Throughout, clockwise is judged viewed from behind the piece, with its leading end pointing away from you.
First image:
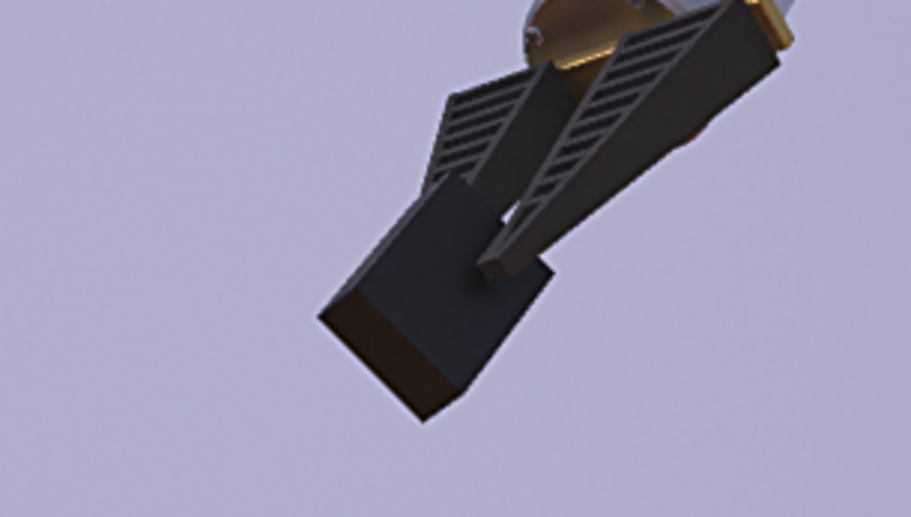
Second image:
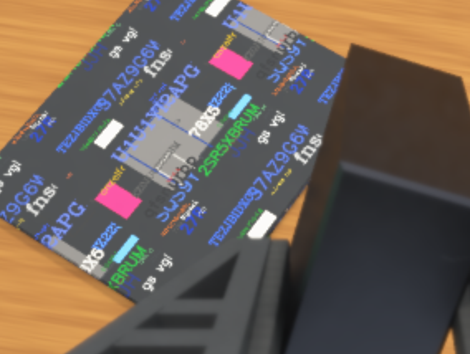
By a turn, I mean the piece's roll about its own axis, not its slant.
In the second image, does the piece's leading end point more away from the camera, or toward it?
away

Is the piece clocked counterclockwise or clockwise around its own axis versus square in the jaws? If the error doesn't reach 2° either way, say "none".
clockwise

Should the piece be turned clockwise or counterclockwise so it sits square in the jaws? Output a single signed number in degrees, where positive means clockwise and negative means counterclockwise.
-17
